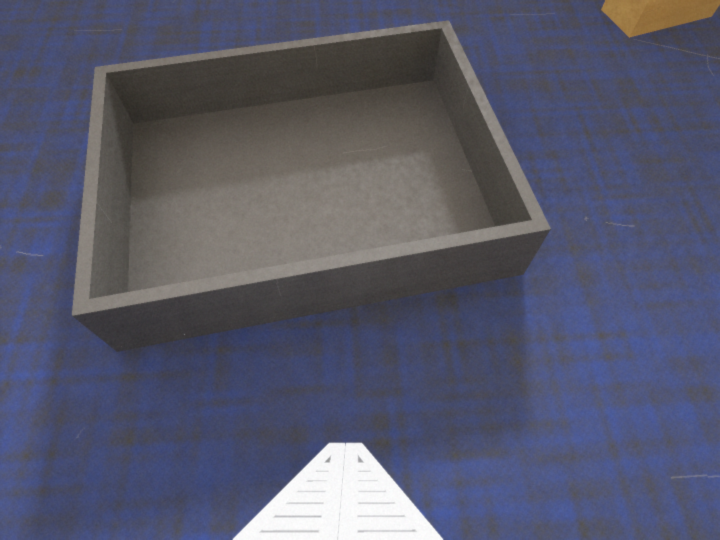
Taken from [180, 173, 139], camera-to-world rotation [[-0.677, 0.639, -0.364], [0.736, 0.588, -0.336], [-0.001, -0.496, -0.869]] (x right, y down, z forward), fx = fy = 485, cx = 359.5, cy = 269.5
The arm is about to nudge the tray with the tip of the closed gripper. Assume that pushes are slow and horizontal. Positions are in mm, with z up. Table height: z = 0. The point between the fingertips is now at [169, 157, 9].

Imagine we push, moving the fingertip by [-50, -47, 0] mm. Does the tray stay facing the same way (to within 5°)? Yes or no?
No

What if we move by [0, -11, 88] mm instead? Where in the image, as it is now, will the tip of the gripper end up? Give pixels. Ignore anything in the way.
[244, 244]
